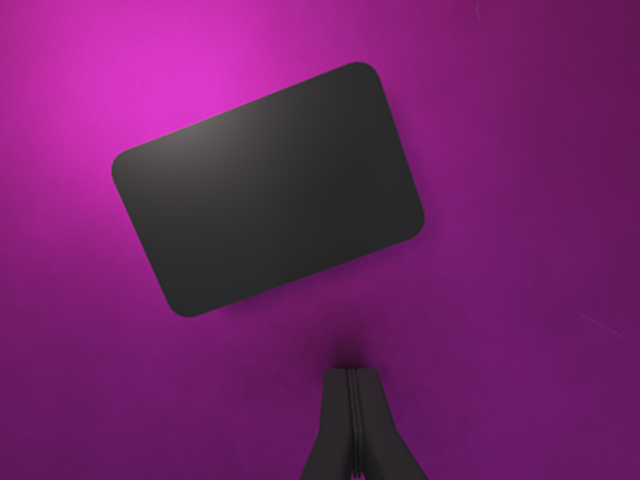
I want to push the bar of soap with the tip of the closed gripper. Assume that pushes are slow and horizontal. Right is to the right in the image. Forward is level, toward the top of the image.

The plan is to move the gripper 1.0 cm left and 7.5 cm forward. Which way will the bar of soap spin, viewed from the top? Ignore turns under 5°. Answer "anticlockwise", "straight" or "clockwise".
anticlockwise

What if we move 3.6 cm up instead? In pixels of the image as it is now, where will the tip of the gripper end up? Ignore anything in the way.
(360, 455)

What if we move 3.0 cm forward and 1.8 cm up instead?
(356, 331)
